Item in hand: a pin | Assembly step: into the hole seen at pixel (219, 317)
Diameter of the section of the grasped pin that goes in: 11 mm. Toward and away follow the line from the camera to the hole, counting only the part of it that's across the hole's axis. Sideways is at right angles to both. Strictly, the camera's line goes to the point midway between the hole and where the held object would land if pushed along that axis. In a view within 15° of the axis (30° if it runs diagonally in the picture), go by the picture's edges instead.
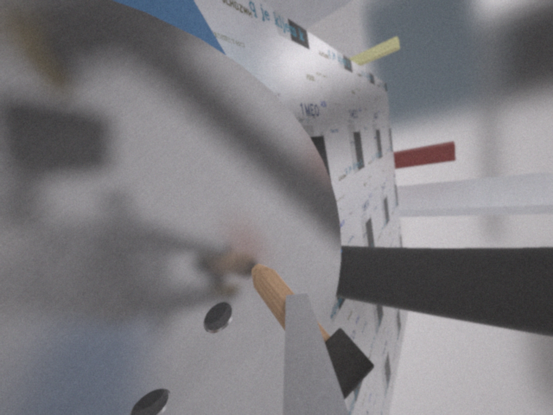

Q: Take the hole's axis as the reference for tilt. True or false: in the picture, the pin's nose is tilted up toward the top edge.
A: True
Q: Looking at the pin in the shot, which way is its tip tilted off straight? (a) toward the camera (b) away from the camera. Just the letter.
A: a
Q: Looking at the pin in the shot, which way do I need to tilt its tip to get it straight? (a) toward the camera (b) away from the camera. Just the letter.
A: b
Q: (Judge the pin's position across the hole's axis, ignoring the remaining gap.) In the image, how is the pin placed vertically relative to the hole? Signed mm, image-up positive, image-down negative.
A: +23.8 mm
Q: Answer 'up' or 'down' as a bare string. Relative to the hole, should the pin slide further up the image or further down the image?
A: down
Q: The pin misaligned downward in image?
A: No
